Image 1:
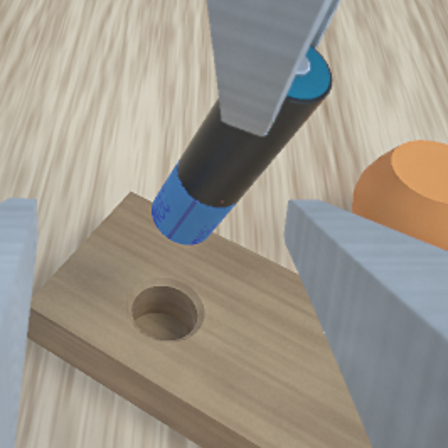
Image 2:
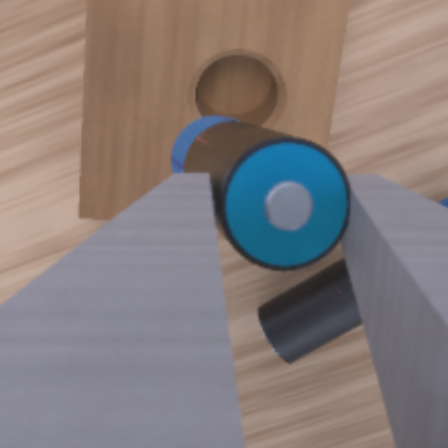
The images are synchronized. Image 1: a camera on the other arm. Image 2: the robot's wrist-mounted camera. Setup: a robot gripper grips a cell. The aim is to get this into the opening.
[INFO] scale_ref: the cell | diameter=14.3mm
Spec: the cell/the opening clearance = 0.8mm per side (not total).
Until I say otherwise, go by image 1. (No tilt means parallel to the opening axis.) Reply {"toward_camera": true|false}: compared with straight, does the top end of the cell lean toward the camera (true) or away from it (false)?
{"toward_camera": true}
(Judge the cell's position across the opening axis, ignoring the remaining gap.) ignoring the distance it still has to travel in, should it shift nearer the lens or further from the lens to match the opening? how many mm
nearer the lens, 5.5 mm
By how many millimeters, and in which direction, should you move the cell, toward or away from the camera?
5.5 mm toward the camera
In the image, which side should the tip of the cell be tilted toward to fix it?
Right
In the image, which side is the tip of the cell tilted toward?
Left
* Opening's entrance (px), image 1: (165,308)
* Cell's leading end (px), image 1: (182,216)
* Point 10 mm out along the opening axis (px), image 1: (170,282)
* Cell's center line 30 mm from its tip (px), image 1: (239,138)
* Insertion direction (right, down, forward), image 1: [-0.04, 0.71, 0.70]
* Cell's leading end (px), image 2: (214,159)
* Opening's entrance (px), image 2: (237,97)
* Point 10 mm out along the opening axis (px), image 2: (240,115)
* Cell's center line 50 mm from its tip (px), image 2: (287,204)
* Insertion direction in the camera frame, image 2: [0.00, -0.38, 0.92]
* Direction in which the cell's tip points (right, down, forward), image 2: [-0.11, -0.10, 0.99]
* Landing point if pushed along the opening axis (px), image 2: (209,106)
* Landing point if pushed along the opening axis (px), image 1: (167,290)
